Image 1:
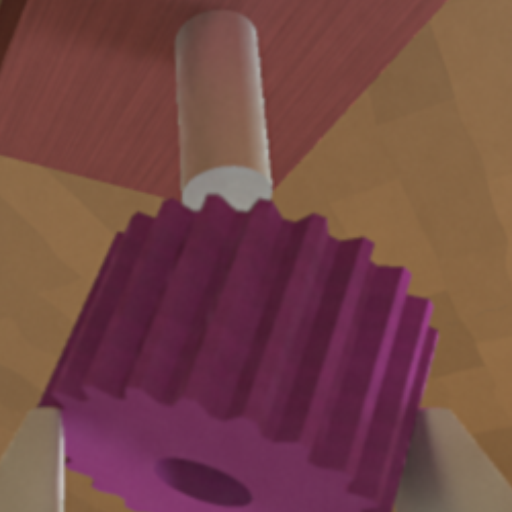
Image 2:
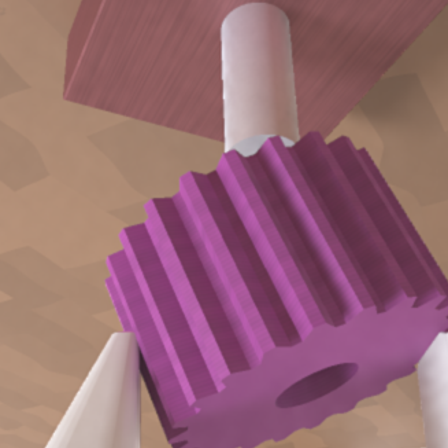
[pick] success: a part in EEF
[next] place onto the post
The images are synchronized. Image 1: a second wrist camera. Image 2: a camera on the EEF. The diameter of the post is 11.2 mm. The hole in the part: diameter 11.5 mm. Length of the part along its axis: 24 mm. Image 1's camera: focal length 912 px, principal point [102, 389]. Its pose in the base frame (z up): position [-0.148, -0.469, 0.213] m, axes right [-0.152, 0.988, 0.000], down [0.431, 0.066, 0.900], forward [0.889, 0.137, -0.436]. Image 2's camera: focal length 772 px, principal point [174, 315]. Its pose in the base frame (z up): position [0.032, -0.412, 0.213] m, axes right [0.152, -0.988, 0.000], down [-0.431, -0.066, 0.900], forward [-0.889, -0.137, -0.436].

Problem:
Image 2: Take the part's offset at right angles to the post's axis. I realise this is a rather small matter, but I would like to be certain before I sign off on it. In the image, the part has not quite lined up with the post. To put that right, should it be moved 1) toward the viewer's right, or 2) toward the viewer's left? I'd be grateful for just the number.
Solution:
1
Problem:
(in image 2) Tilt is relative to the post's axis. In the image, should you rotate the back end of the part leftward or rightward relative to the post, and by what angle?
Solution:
Leftward, 21°
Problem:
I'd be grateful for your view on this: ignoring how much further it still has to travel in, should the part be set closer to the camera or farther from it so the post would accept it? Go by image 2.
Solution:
farther
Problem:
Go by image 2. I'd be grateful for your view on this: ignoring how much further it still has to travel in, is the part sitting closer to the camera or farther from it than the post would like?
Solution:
closer
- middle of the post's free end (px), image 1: [226, 195]
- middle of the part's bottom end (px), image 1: [265, 307]
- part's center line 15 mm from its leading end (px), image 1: [226, 413]
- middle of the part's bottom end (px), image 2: [241, 235]
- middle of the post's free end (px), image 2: [263, 158]
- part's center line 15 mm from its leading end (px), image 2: [286, 326]
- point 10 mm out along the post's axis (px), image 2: [266, 215]
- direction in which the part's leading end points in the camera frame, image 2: [-0.36, -0.83, 0.42]
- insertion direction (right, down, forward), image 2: [0.00, -0.90, 0.44]
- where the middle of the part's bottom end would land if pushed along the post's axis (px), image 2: [237, 148]
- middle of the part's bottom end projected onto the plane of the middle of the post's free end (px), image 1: [255, 207]
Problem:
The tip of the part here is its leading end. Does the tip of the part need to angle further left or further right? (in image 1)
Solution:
Further left
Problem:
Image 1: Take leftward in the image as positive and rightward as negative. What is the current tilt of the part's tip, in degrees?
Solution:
-21°
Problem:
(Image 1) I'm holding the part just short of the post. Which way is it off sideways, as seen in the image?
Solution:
Right.
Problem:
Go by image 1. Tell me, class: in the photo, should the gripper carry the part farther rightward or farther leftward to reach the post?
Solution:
It should carry it farther leftward.
